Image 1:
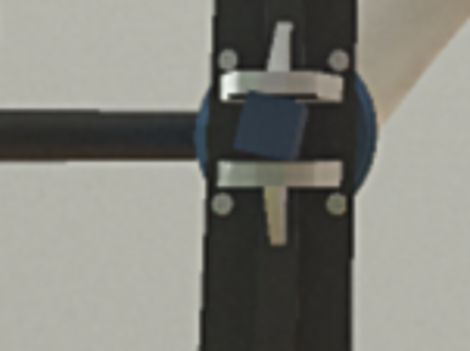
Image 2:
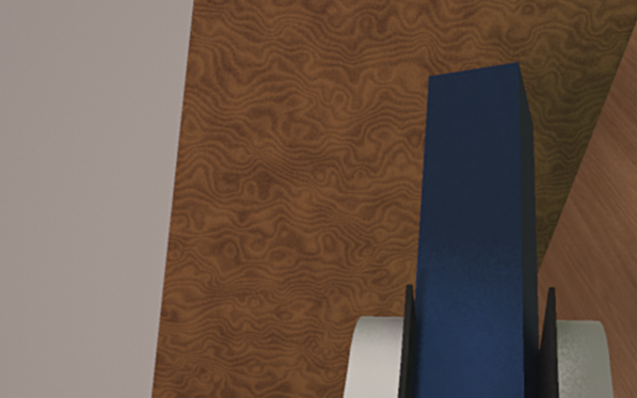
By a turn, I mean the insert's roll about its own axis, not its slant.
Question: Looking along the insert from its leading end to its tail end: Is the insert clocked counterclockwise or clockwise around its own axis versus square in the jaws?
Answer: clockwise
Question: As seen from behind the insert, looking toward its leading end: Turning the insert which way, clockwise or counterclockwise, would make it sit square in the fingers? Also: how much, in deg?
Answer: clockwise, 13°
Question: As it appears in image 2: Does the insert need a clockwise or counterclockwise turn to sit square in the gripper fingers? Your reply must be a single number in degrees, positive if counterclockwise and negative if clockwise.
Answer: -13
